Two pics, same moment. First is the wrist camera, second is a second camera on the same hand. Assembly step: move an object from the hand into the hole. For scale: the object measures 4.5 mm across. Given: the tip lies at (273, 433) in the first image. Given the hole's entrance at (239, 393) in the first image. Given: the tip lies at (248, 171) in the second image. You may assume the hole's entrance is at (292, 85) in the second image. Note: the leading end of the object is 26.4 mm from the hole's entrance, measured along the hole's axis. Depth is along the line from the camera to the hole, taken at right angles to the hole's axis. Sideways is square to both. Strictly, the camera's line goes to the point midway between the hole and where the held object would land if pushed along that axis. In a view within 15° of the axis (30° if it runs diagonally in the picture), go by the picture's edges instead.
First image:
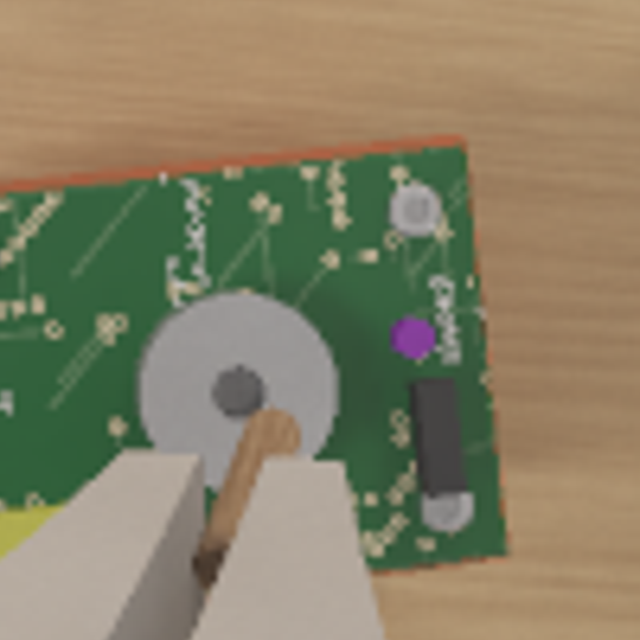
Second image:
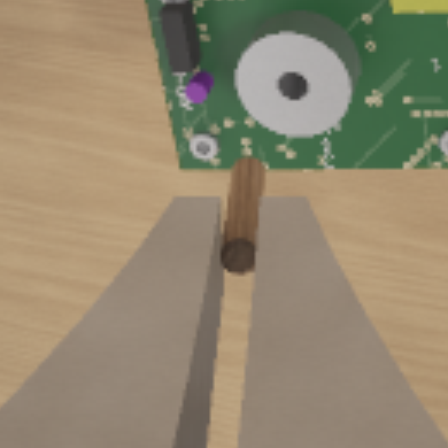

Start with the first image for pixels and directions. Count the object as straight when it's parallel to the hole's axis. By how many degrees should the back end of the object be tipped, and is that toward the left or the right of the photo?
13°, toward the right.
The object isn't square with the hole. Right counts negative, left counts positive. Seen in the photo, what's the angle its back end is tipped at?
13°
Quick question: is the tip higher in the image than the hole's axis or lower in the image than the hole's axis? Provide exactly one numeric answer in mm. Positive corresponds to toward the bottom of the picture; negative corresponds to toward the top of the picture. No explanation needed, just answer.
1.3
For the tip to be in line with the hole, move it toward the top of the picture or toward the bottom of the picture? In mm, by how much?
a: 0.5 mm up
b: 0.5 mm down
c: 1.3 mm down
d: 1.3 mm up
d
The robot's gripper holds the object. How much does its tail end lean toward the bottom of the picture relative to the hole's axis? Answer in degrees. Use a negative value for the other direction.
13
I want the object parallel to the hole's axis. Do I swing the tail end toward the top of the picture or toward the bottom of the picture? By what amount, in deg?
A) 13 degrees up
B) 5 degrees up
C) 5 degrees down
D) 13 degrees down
A
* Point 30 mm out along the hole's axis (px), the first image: (278, 419)
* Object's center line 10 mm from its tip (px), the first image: (258, 474)
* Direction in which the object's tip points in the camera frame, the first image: [0.03, -0.23, 0.97]
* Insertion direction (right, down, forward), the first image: [-0.20, -0.01, 0.98]
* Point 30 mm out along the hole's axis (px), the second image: (242, 194)
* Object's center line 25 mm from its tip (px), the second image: (241, 242)
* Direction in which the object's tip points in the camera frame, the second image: [0.00, -0.37, 0.93]
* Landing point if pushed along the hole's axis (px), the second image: (292, 78)
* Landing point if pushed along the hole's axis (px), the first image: (238, 407)
